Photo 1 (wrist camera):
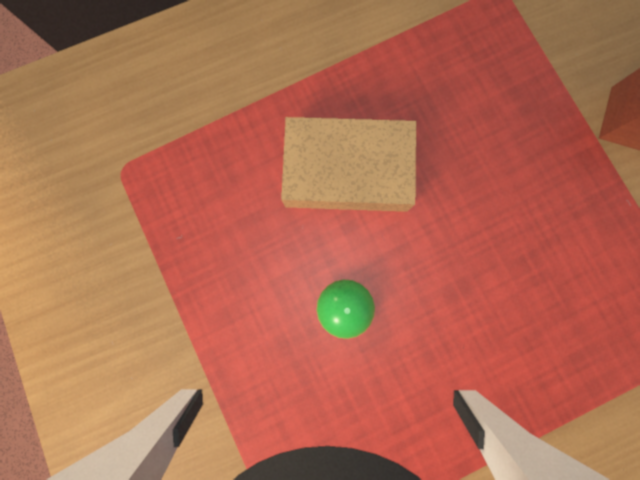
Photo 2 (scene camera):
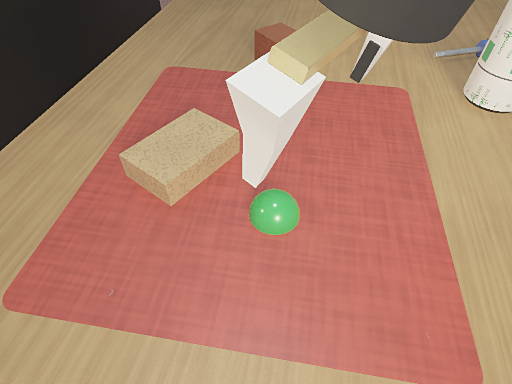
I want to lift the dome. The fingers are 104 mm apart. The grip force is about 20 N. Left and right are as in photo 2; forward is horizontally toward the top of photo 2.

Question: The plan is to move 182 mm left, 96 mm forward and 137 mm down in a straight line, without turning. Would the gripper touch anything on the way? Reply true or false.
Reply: true
